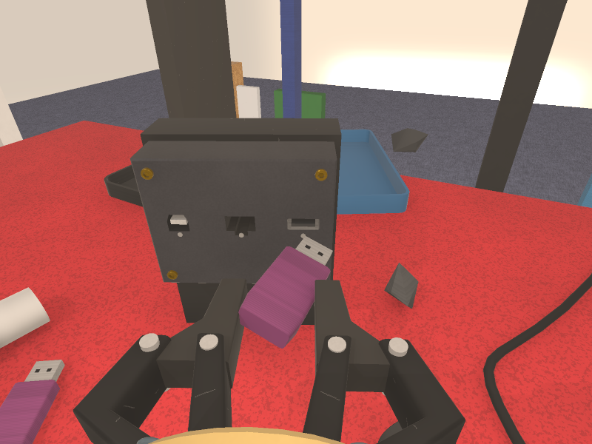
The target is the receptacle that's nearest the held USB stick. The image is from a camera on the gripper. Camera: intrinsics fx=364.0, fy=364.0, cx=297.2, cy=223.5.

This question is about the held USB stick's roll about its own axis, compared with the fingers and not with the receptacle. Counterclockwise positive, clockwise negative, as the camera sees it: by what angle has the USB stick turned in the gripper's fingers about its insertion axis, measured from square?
-20°
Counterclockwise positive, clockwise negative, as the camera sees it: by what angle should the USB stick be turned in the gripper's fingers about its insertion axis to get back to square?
20°
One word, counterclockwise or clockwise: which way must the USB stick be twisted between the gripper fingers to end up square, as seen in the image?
counterclockwise
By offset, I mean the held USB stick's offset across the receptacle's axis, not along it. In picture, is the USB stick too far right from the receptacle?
Yes
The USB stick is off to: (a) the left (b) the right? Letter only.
b
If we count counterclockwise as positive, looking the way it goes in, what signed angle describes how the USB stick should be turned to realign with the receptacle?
19°
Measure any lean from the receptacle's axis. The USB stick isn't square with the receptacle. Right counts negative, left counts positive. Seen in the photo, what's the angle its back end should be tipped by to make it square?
-21°
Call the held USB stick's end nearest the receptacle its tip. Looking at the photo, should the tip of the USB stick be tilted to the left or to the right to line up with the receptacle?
To the left.
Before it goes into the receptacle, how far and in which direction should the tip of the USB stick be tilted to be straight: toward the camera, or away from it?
5° toward the camera
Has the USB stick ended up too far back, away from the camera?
Yes
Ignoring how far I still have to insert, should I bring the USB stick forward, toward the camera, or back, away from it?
I should bring it forward.
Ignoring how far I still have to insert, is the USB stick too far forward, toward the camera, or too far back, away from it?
It's too far back.
